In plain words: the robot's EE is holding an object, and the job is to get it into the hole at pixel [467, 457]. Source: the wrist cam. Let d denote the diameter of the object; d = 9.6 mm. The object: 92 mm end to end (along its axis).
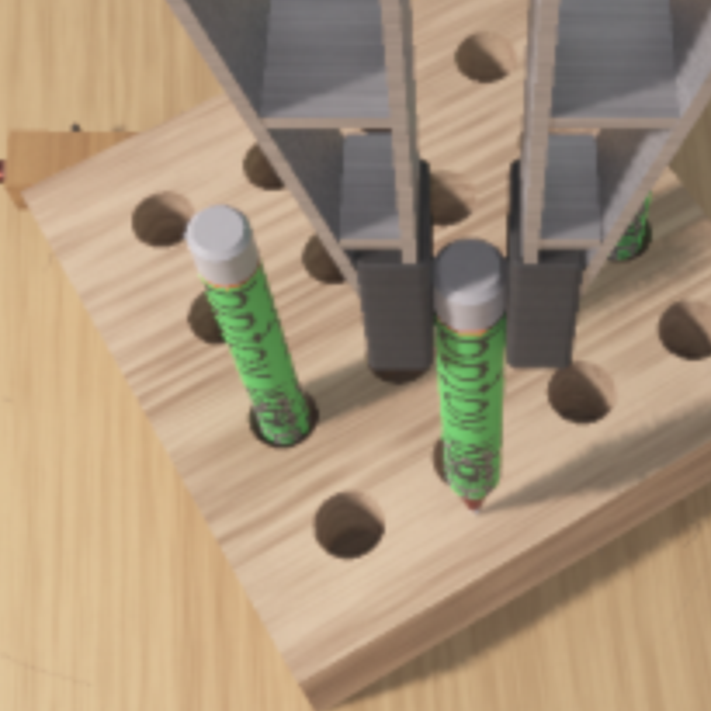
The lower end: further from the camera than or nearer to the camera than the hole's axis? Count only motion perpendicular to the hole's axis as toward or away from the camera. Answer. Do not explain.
nearer
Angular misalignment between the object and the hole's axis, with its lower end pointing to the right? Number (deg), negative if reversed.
0
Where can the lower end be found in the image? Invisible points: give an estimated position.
[474, 513]
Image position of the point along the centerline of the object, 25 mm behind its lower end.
[473, 464]
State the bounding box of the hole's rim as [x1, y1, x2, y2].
[432, 424, 503, 490]
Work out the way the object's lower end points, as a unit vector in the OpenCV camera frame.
[0.01, 0.37, 0.93]
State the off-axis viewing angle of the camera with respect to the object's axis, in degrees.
19°
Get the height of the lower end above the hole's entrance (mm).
0.5 mm
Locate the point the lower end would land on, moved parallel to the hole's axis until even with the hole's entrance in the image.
[474, 514]
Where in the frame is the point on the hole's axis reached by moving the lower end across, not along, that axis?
[467, 456]
